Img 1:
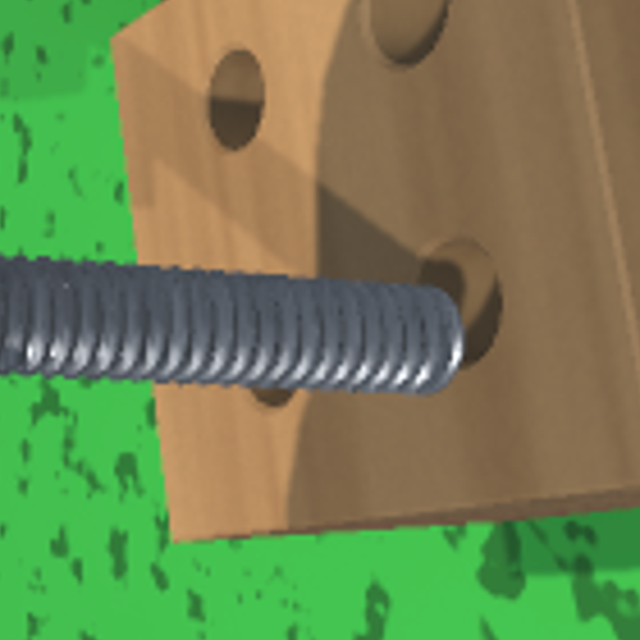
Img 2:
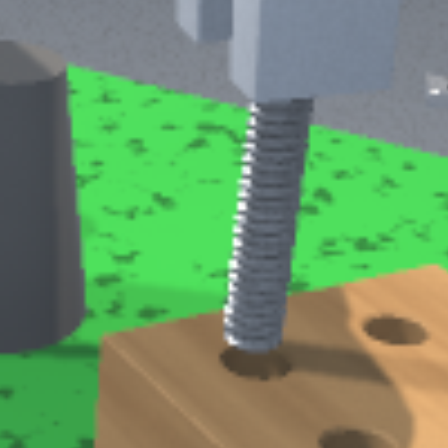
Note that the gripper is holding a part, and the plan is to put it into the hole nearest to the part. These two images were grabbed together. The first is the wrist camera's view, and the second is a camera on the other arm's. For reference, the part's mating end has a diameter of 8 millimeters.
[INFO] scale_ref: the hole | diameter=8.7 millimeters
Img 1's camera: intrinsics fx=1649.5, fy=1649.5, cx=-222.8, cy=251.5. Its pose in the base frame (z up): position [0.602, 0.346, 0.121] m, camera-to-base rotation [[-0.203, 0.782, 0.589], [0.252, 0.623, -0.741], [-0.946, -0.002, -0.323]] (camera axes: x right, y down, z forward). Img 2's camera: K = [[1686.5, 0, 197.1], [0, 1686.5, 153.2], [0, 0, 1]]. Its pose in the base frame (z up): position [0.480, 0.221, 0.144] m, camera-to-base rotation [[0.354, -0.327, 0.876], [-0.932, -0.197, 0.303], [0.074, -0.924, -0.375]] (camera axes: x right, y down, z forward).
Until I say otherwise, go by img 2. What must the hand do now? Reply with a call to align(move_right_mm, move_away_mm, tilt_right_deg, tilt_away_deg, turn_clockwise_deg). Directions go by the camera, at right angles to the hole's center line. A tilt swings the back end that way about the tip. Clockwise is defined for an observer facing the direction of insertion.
align(1.0, -2.5, -1, 3, 0)
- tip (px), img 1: (428, 340)
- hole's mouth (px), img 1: (451, 301)
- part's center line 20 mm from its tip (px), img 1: (182, 325)
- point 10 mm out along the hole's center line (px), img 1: (333, 302)
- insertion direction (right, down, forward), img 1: [0.95, 0.00, 0.32]
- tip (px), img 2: (252, 337)
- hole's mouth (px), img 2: (257, 360)
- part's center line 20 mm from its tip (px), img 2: (269, 200)
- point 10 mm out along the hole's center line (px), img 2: (264, 291)
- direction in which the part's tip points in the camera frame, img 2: [-0.09, 0.90, 0.43]
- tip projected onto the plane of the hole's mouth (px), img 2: (250, 350)
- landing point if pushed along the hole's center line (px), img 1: (451, 340)
